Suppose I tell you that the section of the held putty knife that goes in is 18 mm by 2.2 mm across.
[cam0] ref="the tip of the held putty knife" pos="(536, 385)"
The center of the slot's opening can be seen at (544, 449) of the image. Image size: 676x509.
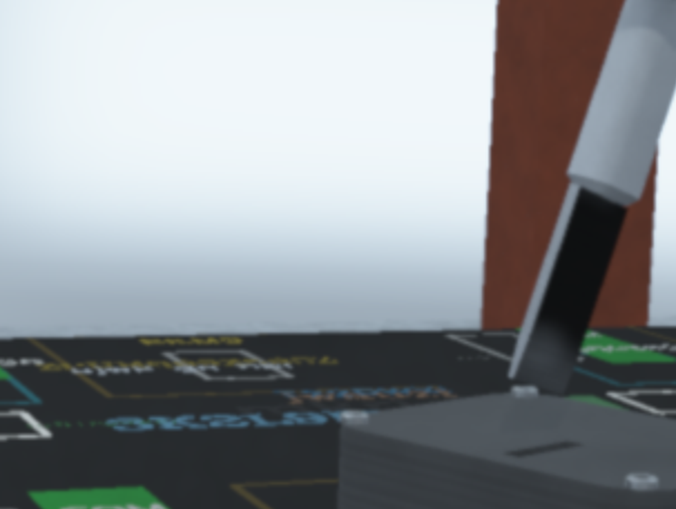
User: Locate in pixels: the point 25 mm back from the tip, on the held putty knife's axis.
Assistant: (577, 264)
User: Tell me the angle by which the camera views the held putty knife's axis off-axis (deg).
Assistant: 90
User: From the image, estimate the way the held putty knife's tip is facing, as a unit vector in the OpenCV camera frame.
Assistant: [-0.32, 0.95, 0.01]
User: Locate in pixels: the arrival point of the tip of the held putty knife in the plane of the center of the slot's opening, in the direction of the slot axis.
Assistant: (532, 449)
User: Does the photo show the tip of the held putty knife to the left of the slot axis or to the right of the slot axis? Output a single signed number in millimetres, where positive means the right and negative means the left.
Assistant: -2.2
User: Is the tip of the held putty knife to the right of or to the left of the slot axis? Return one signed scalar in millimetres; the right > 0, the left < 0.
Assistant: -2.2
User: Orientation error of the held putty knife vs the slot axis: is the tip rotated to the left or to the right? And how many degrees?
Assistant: 16° left
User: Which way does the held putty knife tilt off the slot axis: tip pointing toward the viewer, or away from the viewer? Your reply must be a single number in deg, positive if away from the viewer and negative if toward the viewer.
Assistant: -9
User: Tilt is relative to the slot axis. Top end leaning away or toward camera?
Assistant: away
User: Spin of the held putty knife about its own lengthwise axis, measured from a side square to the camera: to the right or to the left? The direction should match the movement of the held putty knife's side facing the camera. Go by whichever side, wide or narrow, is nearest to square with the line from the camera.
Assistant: Left
